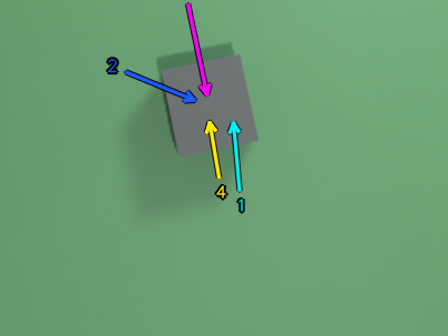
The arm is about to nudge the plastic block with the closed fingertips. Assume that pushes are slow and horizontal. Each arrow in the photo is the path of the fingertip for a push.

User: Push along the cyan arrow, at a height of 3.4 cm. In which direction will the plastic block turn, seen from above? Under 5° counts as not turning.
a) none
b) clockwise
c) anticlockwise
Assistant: c
